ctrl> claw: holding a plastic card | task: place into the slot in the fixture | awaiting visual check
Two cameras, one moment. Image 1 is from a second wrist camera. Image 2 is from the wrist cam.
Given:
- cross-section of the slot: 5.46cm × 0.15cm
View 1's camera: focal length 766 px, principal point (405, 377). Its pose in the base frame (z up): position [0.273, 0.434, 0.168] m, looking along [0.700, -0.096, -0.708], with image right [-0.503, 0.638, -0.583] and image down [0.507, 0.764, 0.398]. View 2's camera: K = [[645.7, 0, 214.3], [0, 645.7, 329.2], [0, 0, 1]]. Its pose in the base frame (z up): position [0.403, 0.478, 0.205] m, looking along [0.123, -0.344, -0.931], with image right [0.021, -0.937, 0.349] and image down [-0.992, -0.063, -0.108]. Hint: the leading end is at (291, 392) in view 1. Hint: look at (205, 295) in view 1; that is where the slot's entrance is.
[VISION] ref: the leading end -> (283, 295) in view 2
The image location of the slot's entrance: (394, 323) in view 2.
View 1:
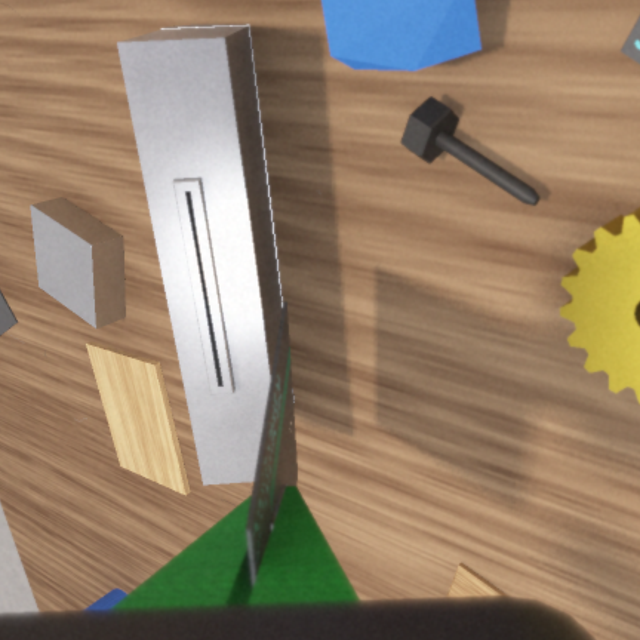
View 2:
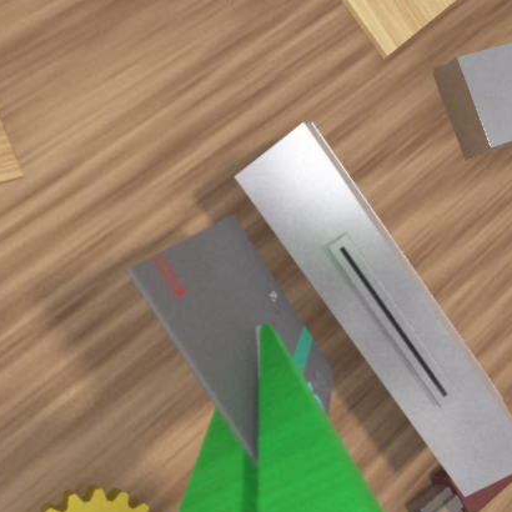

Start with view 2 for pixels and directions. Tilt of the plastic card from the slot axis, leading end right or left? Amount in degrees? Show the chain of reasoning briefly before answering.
Leading end at (283, 295)
50 mm back along its center line: (255, 345)
If it were straight, that would be at (261, 353)
The difference has a component of 6.1 px left
At about 4.65 px/mm, that's 6.1 / 4.65 = 1.3 mm
Its rear end leans asin(1.3 / 50) = 1° that way, so its leading end points right
Final answer: 1° right
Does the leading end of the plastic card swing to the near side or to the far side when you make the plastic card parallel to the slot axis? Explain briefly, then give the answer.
If it were straight, the plastic card would be seen about 15° from end-on
It's seen about 14° from end-on
Its rear end leans 15 - 14 = 1° to the near side, so its leading end points to the far side
Final answer: Near side
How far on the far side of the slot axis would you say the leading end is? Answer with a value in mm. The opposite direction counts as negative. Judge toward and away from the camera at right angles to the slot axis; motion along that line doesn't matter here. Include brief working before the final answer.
View 2: leading end at (283, 295), slot at (394, 323)
View 1: leading end at (291, 392), slot at (205, 295)
Let g be the gap along the axis, d the offset away from view 2's camera, and s the offset to the right in view 2
s ≈ -31.9 mm
In view 2 it looks -14.8 mm out along the axis: 0.3 g + 0.92 d + 0.26 s = -14.8
In view 1 it looks 14.6 mm out along the axis: 0.4 g - 0.91 d - 0.09 s = 14.6
Solving: g = 7.6 mm, d = -9.5 mm
Final answer: -9.5
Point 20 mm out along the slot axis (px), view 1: (191, 326)
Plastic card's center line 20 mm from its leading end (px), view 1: (286, 434)
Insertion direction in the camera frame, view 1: [-0.07, -0.46, 0.88]
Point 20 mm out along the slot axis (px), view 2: (399, 345)
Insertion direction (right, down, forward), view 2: [0.19, -0.30, 0.93]
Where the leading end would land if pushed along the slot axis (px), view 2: (285, 288)
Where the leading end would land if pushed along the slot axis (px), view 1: (293, 379)
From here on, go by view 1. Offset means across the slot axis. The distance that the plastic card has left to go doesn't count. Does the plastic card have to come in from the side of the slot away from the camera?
Yes
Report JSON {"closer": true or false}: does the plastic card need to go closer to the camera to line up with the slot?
{"closer": true}
